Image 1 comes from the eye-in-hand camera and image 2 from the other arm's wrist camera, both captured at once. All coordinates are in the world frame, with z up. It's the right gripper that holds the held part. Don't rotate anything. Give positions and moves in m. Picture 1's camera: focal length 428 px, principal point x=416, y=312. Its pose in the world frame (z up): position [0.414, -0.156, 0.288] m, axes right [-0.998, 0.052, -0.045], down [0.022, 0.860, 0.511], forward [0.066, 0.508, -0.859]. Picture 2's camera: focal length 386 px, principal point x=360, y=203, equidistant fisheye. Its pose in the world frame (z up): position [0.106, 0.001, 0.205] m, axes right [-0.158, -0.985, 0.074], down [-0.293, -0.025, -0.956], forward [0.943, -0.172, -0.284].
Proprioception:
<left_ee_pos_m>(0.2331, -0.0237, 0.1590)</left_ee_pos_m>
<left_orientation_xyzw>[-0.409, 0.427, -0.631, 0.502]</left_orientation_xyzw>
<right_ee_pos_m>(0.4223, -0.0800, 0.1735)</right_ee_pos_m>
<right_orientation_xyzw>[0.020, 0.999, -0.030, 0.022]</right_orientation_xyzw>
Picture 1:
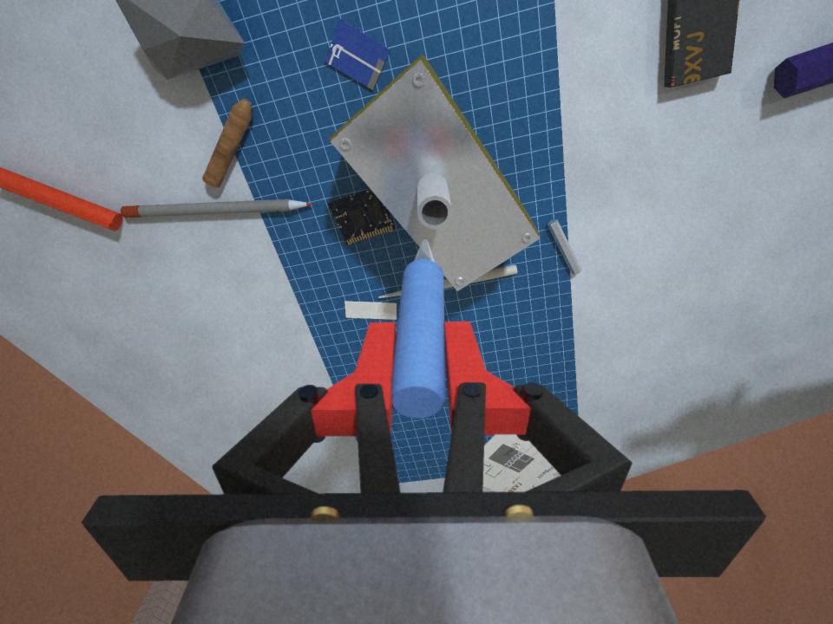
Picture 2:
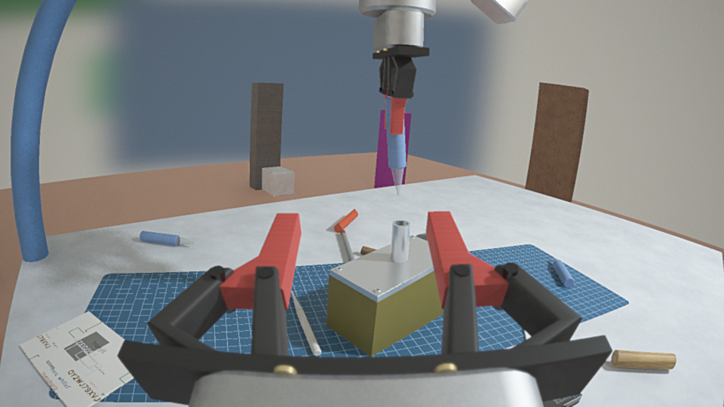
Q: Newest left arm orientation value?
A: [-0.409, 0.427, -0.631, 0.502]
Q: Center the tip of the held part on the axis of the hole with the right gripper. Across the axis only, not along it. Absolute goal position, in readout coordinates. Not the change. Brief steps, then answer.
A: Now at (0.4223, -0.0800, 0.1735)
Move by (-0.0051, -0.0028, 0.0000)
x: 0.4223 - 0.0051 = 0.4172
y: -0.0800 - 0.0028 = -0.0828
z: 0.1735 + 0.0000 = 0.1735
Answer: (0.4172, -0.0828, 0.1735)
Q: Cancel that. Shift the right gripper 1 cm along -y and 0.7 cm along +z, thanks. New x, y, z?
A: (0.4223, -0.0900, 0.1805)
